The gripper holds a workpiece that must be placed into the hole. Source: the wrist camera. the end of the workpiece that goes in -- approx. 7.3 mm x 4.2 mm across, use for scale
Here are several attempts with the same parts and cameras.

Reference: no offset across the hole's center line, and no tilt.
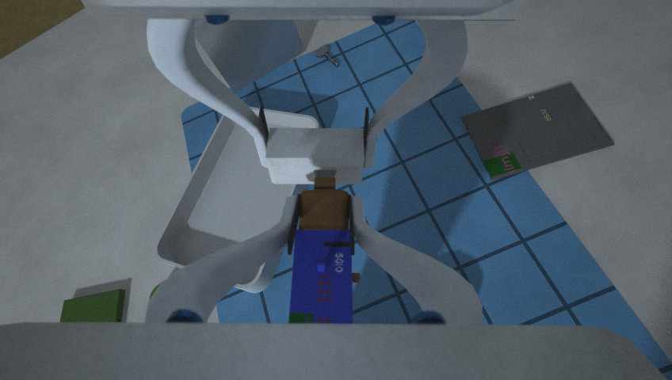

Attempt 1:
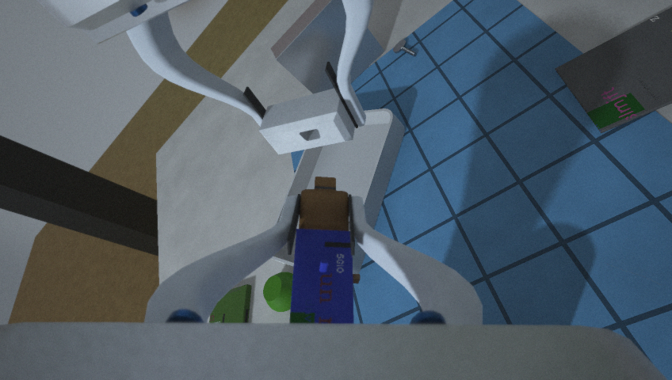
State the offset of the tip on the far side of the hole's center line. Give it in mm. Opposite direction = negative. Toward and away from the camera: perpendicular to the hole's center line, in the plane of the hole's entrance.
0.1
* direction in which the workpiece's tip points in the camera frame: [0.01, -0.84, 0.55]

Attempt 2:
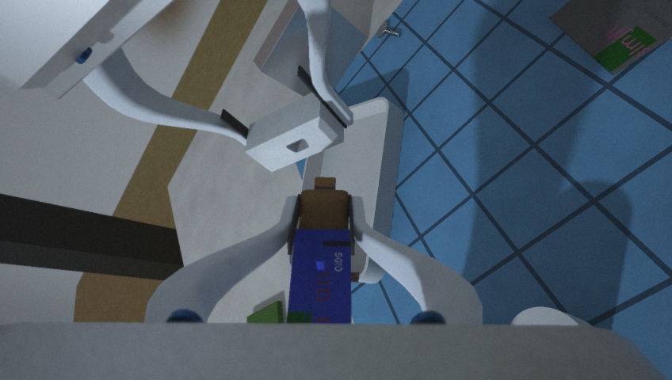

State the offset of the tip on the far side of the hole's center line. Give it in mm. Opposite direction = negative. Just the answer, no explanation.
5.0
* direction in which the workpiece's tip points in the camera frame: [0.02, -0.82, 0.57]

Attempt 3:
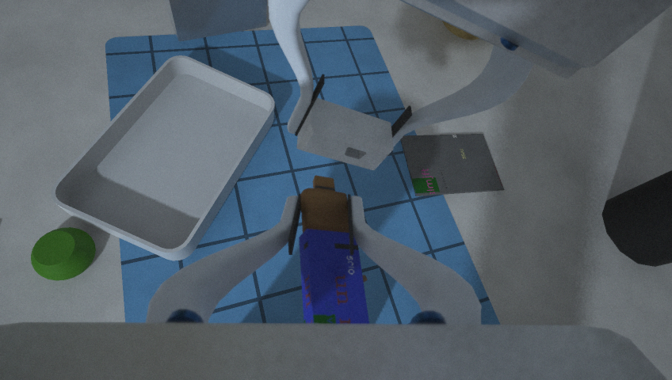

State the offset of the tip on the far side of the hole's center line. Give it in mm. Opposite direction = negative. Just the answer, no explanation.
-3.8
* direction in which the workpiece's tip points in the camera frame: [-0.11, -0.86, 0.50]

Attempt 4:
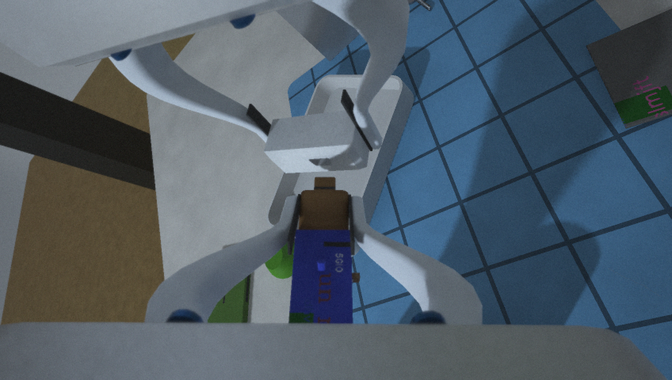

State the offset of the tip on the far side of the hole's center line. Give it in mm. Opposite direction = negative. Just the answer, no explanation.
3.7
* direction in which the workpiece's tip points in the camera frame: [0.01, -0.84, 0.55]

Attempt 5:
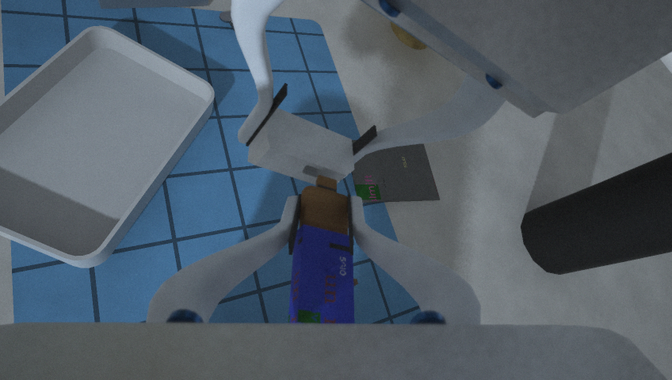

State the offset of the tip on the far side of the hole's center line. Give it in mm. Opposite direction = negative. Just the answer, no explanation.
2.4
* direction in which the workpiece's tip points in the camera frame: [0.01, -0.84, 0.55]
